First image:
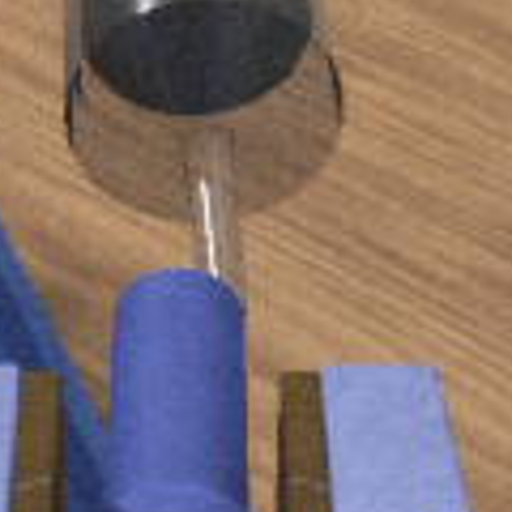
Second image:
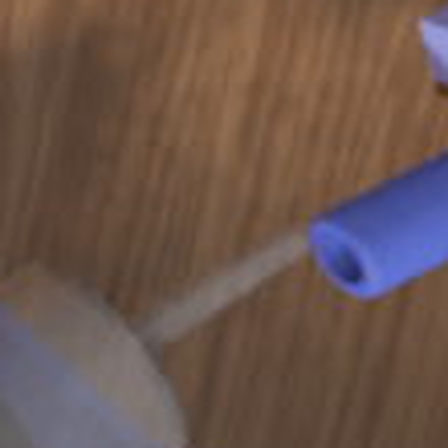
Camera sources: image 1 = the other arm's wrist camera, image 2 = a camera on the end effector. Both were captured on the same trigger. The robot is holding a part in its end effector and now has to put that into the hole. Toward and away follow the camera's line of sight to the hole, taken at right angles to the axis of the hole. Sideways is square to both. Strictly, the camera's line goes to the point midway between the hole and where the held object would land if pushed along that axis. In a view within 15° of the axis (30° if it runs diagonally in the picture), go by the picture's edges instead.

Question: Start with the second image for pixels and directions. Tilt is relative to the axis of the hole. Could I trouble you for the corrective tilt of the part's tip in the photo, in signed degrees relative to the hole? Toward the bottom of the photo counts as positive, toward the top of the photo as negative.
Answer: +5.1°
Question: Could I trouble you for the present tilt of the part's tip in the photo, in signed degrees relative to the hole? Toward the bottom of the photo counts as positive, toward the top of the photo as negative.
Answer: -5.1°
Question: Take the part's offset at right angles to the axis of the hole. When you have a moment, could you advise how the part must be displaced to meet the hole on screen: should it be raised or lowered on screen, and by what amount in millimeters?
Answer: Lowered, 3.4 mm
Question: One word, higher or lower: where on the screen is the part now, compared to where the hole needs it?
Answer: higher
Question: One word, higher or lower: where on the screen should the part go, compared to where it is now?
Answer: lower
